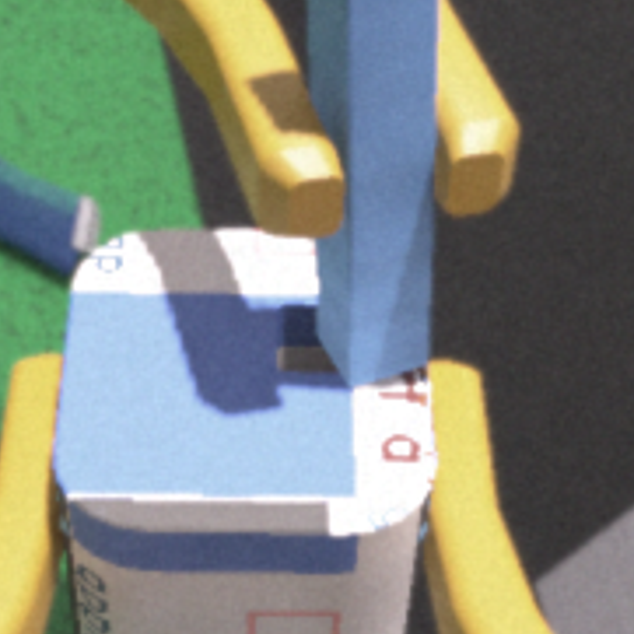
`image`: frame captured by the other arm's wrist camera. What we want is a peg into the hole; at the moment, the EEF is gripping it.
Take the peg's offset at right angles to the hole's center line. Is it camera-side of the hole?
Yes.
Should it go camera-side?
No.
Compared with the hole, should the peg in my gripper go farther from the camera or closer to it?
It should go farther from the camera.
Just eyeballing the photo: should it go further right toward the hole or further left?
It should go further left.
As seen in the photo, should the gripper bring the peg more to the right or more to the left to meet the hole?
It should bring it more to the left.
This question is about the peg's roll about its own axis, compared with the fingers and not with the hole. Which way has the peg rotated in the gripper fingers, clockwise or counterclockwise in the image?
Counterclockwise
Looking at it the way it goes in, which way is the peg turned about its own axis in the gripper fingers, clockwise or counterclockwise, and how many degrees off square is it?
7° counterclockwise
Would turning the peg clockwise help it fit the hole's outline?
Yes.
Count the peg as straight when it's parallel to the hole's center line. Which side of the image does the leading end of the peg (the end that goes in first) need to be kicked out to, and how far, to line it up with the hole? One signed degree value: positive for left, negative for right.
4°
